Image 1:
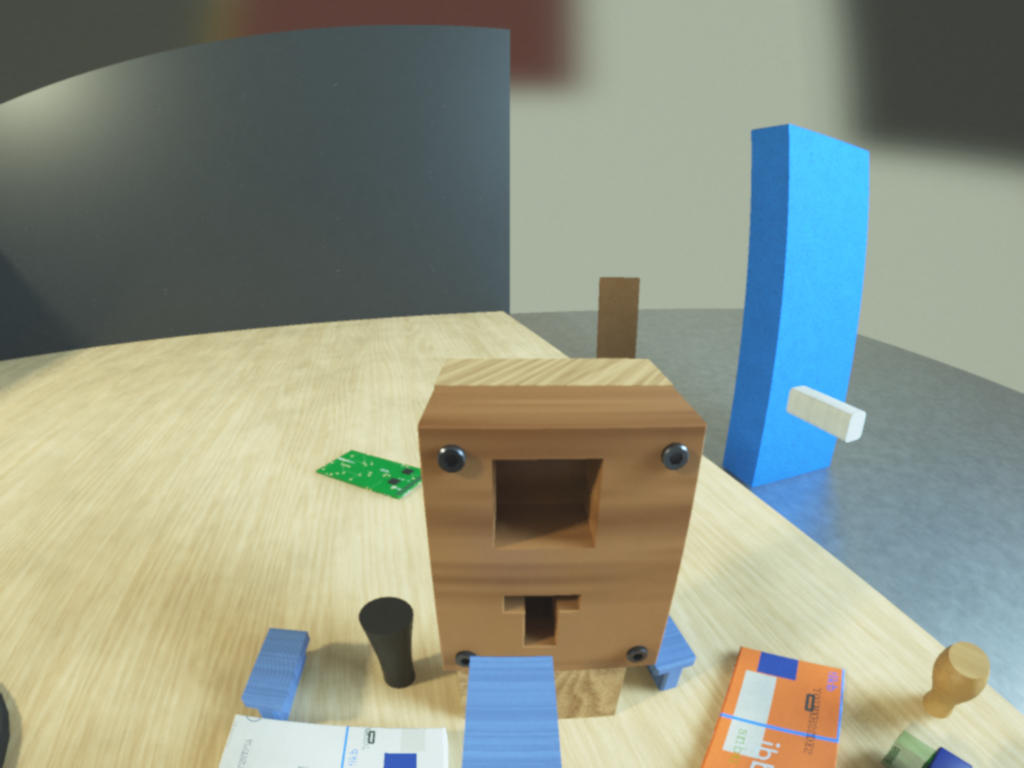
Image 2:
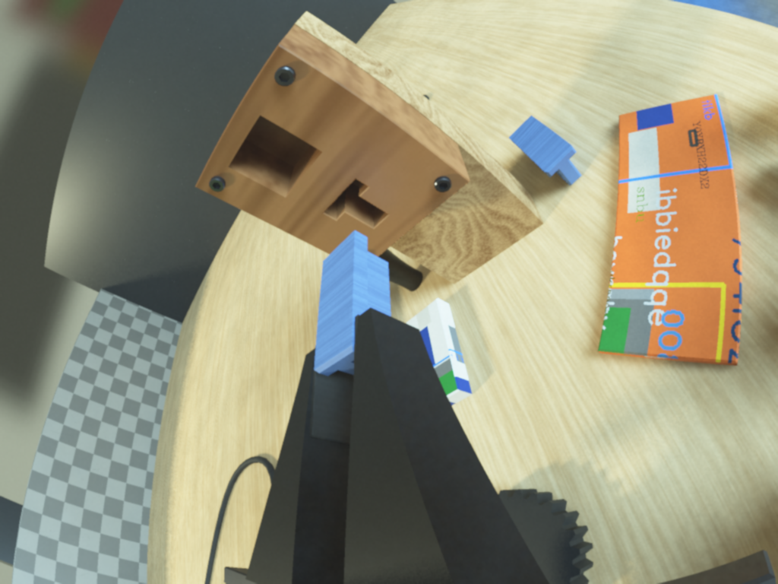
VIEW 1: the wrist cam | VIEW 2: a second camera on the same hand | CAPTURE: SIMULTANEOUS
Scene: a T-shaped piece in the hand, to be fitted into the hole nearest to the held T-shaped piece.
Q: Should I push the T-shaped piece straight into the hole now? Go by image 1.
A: Not yet. Move the T-shaped piece 6.3 mm to the right and 4.5 mm nearer to the camera. Then guide it straight in.
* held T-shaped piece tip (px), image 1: [511, 677]
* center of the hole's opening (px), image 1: [541, 622]
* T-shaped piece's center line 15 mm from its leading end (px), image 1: [511, 740]
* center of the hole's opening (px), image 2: [360, 209]
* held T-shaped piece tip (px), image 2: [360, 255]
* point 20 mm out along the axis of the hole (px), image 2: [359, 260]
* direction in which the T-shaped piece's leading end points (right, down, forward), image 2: [-0.04, -0.79, 0.61]
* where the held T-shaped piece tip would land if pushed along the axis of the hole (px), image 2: [360, 229]
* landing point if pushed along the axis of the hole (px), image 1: [511, 638]
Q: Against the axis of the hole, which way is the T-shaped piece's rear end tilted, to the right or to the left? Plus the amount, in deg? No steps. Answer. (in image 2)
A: 0°
